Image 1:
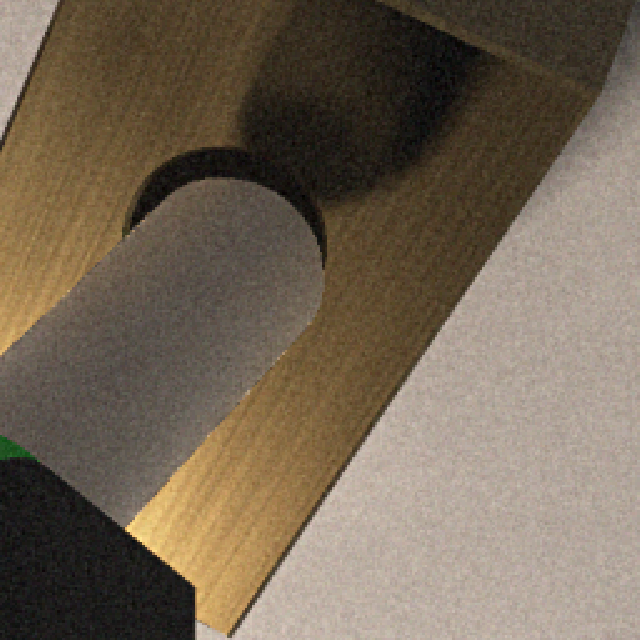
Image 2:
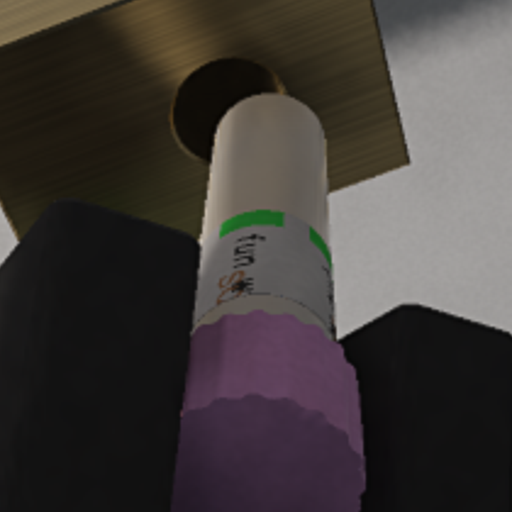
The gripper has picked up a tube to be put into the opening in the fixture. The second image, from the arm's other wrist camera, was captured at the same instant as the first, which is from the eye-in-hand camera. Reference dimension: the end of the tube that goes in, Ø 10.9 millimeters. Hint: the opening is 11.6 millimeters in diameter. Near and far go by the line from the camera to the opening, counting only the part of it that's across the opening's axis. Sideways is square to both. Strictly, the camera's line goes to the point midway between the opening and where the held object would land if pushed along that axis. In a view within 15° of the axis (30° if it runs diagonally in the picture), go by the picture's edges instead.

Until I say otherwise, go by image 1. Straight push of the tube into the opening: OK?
Not yet. Swing the tube's back end 11.0° right and 7.7° toward the top of the picture, pivoting on its tip. Shift the tube 0.21 cm left and 0.23 cm toward the bottom of the picture. Then slide it straight in.

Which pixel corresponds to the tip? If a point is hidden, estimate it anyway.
(240, 259)

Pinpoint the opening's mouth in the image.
(222, 245)

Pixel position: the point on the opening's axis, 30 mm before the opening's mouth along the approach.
(60, 494)

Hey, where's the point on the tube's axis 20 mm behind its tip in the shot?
(58, 446)

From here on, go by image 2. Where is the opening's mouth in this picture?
(229, 113)

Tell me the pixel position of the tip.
(269, 143)

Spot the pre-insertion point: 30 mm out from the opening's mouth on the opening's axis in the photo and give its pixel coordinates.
(290, 274)

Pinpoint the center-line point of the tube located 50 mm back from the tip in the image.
(257, 440)

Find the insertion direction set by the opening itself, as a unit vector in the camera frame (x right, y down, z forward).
[-0.13, -0.62, 0.77]

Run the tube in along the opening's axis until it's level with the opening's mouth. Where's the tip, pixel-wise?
(258, 116)

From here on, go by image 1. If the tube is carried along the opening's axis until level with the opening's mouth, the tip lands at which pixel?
(265, 218)
